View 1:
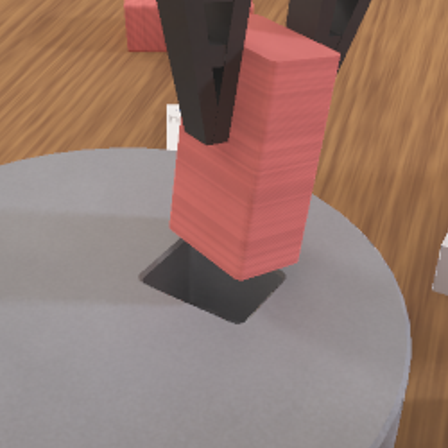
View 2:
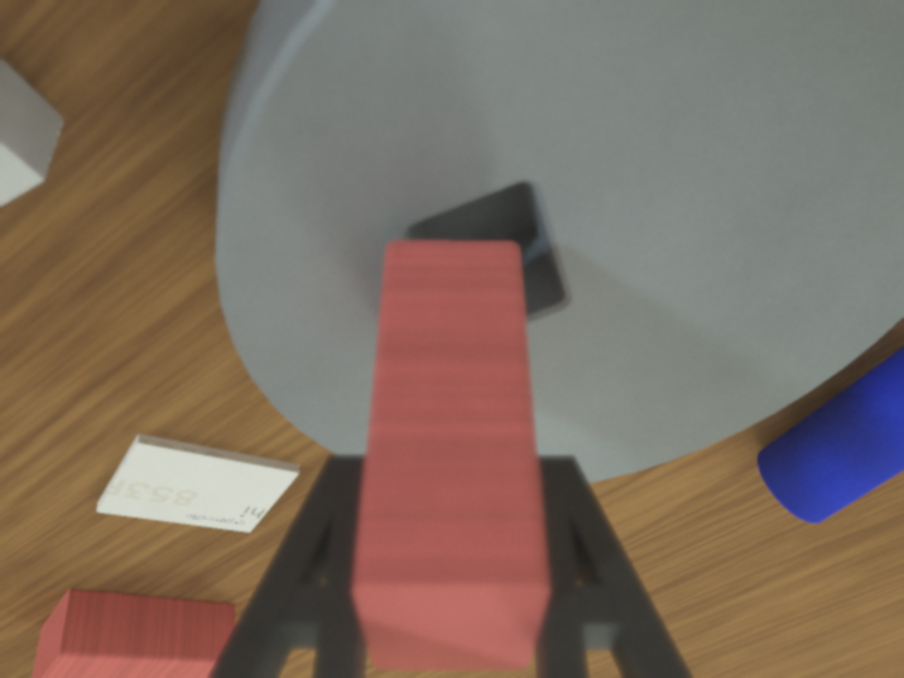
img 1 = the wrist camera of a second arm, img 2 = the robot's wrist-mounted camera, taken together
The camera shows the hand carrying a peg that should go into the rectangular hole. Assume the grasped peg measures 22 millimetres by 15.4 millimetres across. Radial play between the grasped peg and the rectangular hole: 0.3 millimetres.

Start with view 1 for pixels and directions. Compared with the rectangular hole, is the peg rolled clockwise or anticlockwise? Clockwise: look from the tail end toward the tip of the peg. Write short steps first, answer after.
Across its tip, its midline runs from [201, 252] to [263, 235]
Matched to the rectangular hole, that would run from [210, 258] to [253, 230]
So it's rolled about 18° clockwise
Final answer: clockwise

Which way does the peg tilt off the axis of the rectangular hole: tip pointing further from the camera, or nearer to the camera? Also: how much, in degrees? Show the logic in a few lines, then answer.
If it were straight, the peg would be seen about 51° from end-on
It's seen about 61° from end-on
Its tail end leans 61 - 51 = 10° further from the camera, so its tip points nearer to the camera
Final answer: nearer, 10°

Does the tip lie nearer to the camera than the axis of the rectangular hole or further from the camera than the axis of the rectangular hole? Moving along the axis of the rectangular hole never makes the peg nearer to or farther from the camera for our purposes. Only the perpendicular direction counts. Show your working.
View 1: tip at [233, 243], rectangular hole at [212, 276]
View 2: tip at [452, 307], rectangular hole at [494, 270]
Let g be the gap along the axis, d the offset away from view 1's camera, and s the offset to the right in view 1
s ≈ 3.9 mm
In view 1 it looks 6.2 mm out along the axis: 0.76 g + 0.65 d - 0.01 s = 6.2
In view 2 it looks -6.4 mm across the axis (right is positive): -0.82 d - 0.58 s = -6.4
Solving: g = 3.9 mm, d = 5.0 mm
Final answer: further

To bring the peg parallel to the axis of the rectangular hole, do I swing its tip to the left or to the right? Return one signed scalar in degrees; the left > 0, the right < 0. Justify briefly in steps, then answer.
Tip at [233, 243]
30 mm back along its center line: [256, 92]
If it were straight, that would be at [232, 102]
The difference has a component of 24.3 px to the right
At about 5.94 px/mm, that's 24.3 / 5.94 = 4.1 mm
Its tail end leans asin(4.1 / 30) = 8° that way, so its tip points to the left
Final answer: -8

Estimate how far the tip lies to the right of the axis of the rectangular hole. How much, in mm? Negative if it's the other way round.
3.9

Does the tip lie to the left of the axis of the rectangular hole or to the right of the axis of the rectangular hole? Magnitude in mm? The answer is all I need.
right, 3.9 mm
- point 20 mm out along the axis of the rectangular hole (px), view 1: [210, 188]
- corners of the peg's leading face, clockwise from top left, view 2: [384, 240], [520, 241], [508, 362], [395, 361]
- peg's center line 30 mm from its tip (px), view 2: [451, 531]
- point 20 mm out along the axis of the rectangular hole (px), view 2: [537, 390]
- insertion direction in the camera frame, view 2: [-0.20, -0.71, 0.67]
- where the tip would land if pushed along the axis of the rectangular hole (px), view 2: [446, 286]
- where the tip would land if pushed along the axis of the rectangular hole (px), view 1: [233, 259]
